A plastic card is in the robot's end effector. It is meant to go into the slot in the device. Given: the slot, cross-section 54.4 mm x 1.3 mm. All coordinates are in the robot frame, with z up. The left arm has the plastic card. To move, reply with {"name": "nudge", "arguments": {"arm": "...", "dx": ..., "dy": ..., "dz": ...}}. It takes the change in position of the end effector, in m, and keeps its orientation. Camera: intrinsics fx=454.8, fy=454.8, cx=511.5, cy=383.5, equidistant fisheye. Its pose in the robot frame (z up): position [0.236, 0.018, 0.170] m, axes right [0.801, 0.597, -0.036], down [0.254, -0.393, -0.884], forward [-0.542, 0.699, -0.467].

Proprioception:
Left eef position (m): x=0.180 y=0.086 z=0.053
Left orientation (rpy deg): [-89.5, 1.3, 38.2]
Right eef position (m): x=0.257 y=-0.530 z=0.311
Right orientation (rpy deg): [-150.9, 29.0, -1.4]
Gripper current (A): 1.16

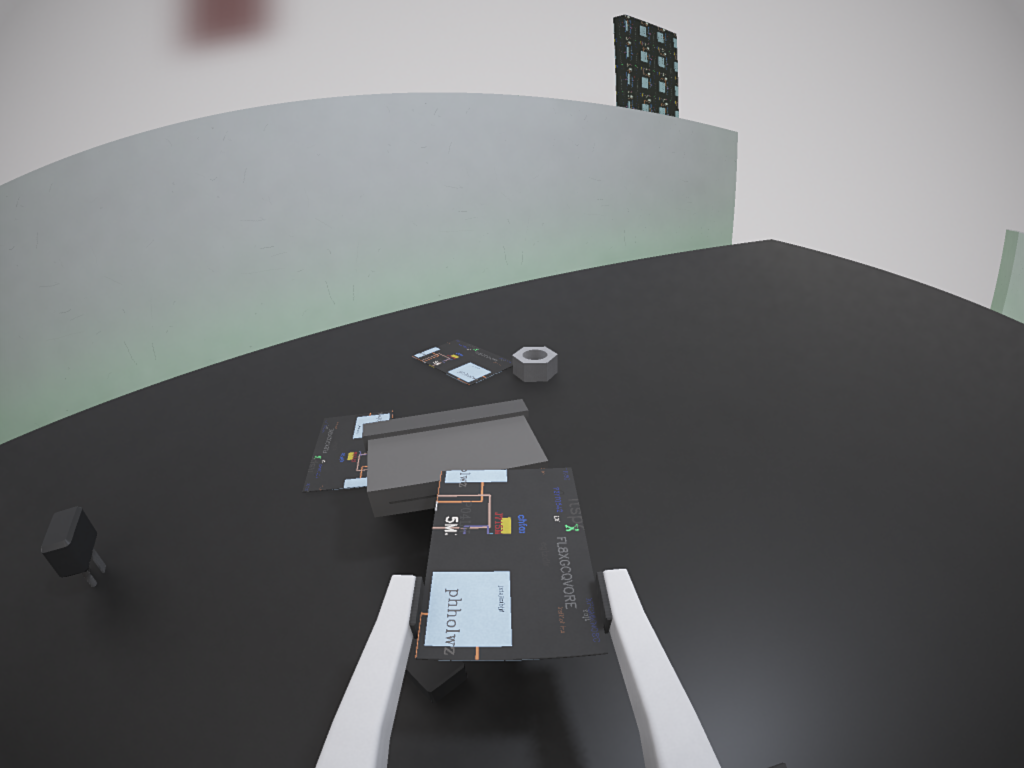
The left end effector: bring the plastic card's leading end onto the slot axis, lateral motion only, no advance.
{"name": "nudge", "arguments": {"arm": "left", "dx": -0.015, "dy": -0.018, "dz": -0.013}}
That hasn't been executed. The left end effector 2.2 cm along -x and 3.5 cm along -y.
{"name": "nudge", "arguments": {"arm": "left", "dx": -0.022, "dy": -0.035, "dz": 0.000}}
